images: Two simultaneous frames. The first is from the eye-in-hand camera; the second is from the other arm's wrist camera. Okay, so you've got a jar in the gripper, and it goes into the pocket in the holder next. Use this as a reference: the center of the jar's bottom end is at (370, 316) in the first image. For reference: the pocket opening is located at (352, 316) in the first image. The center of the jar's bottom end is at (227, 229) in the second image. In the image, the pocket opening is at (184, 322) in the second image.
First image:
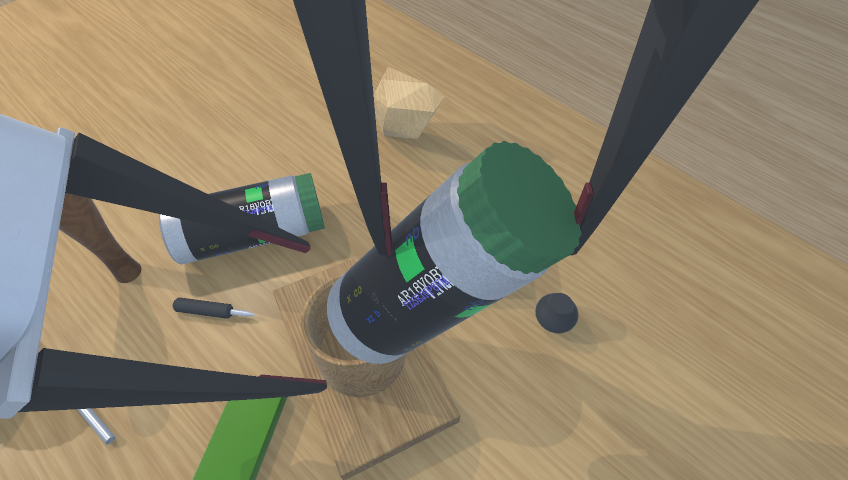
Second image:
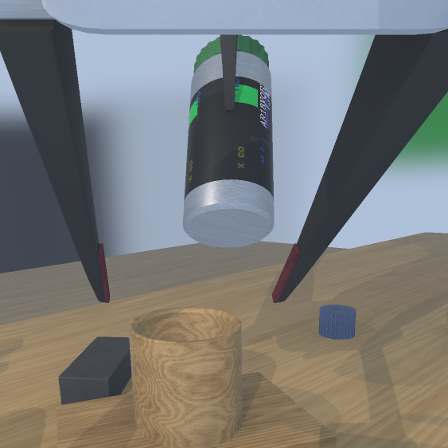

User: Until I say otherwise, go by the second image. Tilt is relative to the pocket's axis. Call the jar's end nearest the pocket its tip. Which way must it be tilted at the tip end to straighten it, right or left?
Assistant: right
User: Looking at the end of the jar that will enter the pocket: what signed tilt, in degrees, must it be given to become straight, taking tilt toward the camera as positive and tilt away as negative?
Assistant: -34°
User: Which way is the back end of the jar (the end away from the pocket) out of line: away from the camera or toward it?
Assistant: Away from the camera
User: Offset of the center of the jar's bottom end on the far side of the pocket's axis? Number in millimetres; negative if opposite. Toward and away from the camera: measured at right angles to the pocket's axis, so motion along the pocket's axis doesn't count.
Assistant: 13.5
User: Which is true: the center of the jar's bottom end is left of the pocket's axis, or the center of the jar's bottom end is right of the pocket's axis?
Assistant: Right
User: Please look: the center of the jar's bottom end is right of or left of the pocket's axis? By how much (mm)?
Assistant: 23.4 mm right
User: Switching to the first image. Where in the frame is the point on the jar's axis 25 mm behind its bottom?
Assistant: (397, 296)
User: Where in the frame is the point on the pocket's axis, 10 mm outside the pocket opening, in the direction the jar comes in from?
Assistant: (350, 308)
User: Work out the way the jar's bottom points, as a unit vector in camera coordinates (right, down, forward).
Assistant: [-0.55, 0.46, 0.70]
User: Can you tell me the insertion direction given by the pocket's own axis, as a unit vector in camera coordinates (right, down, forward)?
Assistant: [0.00, 0.56, 0.83]
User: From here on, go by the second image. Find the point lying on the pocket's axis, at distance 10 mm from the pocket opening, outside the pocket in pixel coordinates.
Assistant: (183, 303)
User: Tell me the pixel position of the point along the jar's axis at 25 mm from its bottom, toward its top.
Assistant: (228, 188)
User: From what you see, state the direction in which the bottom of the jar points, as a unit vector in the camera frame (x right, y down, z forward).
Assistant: [-0.08, 0.94, -0.33]
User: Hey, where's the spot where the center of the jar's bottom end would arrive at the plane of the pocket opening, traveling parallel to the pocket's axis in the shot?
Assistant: (228, 314)
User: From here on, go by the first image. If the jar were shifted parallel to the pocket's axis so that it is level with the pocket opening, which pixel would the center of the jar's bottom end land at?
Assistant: (377, 353)
